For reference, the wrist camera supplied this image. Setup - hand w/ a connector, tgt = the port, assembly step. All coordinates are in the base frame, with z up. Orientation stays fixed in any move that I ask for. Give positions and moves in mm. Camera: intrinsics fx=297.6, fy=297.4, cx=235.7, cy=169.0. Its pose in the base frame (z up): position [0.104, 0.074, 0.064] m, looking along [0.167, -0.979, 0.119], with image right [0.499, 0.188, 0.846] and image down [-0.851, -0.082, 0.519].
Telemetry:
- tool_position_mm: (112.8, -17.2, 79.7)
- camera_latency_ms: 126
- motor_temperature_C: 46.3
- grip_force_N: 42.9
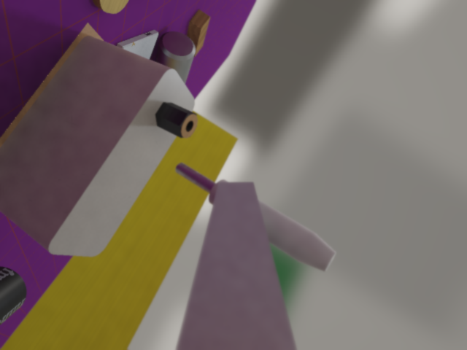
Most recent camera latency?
126 ms
